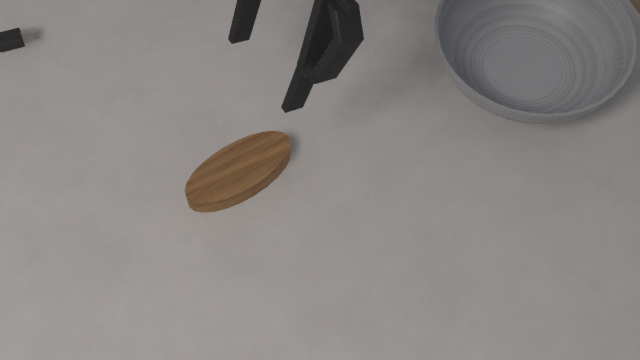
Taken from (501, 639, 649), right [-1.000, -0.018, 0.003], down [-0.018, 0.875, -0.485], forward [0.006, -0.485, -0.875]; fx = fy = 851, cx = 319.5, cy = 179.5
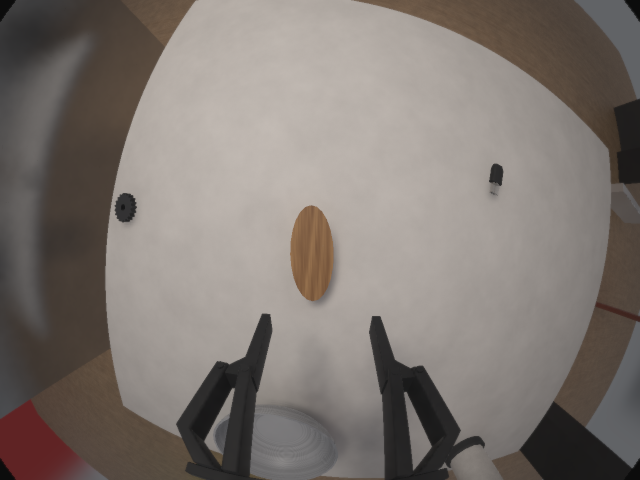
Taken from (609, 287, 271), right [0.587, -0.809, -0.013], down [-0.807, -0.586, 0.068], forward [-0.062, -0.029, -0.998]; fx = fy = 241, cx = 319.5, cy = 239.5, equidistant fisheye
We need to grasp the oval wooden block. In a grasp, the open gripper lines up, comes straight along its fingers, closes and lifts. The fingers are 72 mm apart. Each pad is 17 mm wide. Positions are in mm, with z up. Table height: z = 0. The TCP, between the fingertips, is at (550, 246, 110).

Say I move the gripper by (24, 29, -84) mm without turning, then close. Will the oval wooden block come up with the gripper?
No.
